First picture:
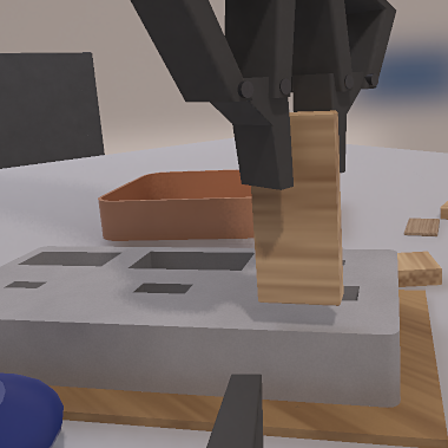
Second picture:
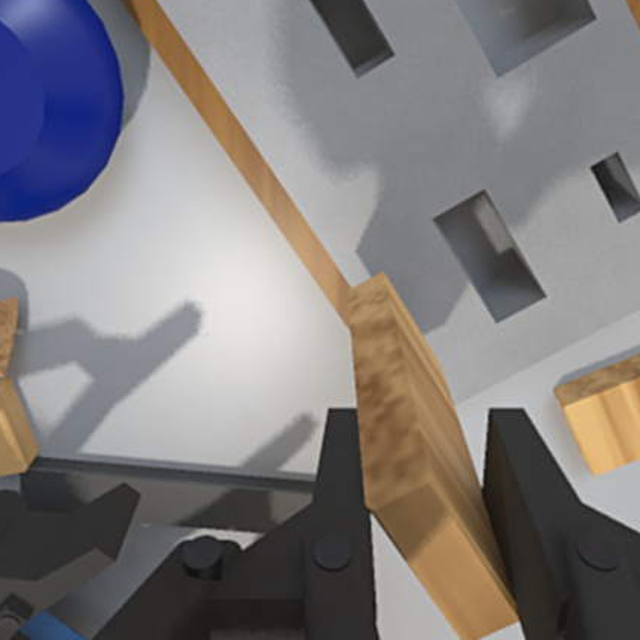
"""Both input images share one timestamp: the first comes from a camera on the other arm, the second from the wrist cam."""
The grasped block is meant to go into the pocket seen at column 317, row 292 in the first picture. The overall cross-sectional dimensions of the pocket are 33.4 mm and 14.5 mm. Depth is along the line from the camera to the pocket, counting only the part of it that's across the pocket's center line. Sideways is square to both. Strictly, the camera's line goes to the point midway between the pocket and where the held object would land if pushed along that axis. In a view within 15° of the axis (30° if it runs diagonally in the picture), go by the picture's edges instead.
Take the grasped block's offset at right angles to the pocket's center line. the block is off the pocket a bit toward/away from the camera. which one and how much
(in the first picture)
toward, 27.0 mm

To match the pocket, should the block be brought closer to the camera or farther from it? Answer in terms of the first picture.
Farther

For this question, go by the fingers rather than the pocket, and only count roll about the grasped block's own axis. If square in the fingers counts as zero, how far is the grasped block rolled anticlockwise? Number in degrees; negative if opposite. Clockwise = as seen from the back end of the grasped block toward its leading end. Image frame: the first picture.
30

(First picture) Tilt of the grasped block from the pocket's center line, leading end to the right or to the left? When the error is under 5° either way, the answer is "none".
none

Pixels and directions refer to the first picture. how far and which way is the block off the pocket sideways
6.1 mm left

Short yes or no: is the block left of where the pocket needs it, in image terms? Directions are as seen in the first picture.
Yes

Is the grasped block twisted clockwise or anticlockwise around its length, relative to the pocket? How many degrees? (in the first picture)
Clockwise, 2°

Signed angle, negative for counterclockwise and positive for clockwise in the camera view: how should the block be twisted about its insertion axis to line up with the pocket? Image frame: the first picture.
-2°

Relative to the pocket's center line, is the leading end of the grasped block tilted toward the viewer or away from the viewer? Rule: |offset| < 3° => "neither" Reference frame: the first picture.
neither
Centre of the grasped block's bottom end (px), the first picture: (301, 299)
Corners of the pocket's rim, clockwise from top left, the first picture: (280, 284), (359, 286), (357, 301), (273, 298)
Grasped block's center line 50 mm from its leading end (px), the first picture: (294, 157)
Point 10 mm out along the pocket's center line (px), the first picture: (316, 268)
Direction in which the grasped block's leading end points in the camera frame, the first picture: [0.05, 0.98, 0.18]
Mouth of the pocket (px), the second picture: (490, 258)
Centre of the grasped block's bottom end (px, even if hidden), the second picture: (394, 327)
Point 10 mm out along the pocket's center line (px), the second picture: (501, 276)
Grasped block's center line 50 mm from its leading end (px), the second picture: (430, 485)
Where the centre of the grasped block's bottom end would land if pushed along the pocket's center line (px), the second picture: (390, 308)
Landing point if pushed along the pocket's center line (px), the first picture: (302, 324)

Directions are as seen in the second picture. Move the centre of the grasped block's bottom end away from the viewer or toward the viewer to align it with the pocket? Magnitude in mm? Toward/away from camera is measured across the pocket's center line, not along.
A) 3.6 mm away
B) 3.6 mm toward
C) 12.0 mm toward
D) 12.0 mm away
B
